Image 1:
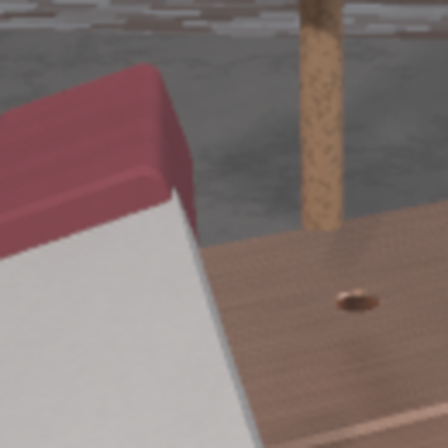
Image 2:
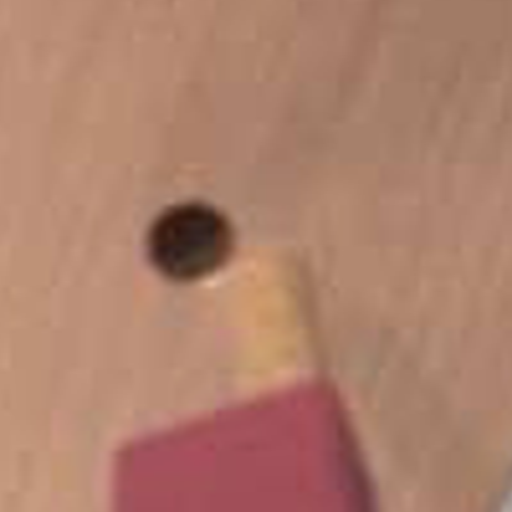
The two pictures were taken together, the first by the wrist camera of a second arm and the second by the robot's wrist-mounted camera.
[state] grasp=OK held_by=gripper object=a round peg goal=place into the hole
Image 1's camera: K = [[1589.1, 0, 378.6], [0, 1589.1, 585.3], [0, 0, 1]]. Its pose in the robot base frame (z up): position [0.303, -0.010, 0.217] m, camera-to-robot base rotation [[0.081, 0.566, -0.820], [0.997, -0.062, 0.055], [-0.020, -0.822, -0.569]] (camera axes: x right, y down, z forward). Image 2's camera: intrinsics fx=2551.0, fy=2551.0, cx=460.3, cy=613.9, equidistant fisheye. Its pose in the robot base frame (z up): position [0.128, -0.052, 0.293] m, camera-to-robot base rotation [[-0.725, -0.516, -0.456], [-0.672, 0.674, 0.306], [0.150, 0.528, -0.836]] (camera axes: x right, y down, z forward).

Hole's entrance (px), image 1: (357, 301)
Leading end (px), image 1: (322, 223)
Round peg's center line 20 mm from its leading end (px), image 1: (321, 95)
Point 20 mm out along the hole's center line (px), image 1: (353, 180)
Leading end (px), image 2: (268, 282)
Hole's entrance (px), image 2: (192, 244)
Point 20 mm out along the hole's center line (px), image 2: (208, 357)
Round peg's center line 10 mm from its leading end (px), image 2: (278, 346)
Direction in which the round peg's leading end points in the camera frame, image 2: [-0.14, -0.56, 0.82]
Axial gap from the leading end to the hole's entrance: 13 mm
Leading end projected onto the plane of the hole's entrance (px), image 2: (255, 215)
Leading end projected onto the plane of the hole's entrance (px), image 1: (325, 297)
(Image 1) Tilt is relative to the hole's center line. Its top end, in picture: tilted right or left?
right
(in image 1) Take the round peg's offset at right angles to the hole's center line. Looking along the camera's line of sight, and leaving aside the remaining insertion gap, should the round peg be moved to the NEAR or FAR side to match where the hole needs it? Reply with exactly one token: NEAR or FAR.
NEAR
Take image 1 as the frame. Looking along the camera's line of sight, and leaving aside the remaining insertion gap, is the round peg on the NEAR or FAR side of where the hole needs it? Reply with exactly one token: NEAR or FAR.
FAR
